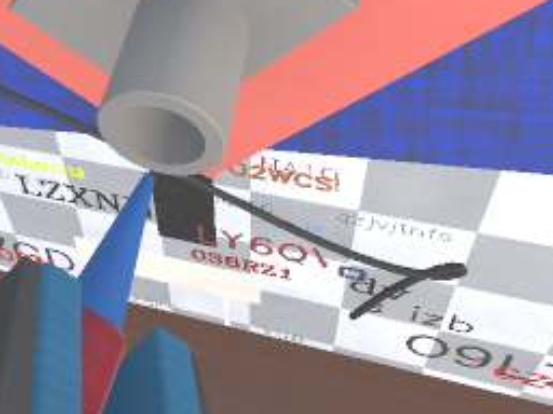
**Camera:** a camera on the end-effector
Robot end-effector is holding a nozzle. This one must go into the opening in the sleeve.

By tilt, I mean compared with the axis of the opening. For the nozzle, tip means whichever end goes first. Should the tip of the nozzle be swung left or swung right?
It should be swung left.

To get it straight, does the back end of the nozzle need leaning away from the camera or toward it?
Toward the camera

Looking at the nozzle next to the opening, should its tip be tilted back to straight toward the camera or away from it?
Its tip should be tilted back away from the camera.
